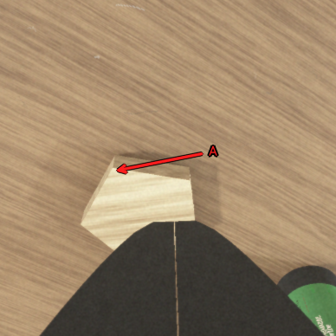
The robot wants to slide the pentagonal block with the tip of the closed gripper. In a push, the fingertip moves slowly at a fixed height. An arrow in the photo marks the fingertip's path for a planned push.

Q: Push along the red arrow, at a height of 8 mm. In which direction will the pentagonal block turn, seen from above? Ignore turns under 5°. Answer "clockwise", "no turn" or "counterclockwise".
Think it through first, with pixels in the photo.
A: The push goes from (201, 153) to (118, 170).
In the photo, it goes mostly left.
The center of mass is at (143, 210).
The push's line passes above the center of mass.
Pushing left, above the center of mass, turns it counterclockwise.
Answer: counterclockwise
